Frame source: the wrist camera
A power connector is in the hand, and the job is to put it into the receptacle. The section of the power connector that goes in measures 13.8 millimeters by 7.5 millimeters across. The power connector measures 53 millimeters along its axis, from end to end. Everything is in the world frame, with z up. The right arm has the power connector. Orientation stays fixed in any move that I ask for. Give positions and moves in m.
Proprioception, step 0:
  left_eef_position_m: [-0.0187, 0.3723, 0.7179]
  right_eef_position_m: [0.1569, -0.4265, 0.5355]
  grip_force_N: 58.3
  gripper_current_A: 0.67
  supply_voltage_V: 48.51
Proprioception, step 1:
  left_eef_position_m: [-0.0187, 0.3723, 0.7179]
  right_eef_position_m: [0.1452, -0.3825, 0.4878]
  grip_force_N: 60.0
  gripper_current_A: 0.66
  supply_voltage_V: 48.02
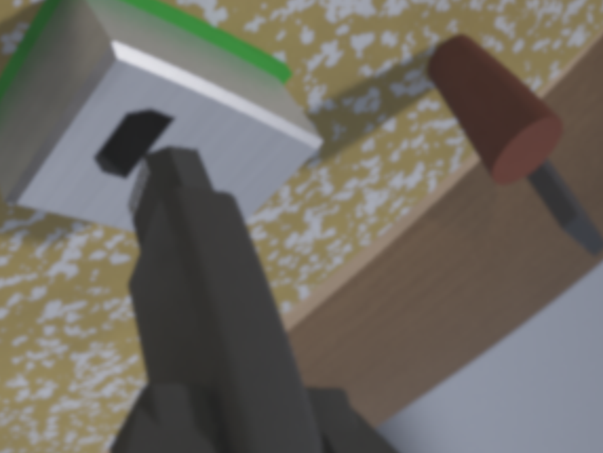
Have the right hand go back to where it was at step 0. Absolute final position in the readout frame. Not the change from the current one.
[0.1569, -0.4265, 0.5355]
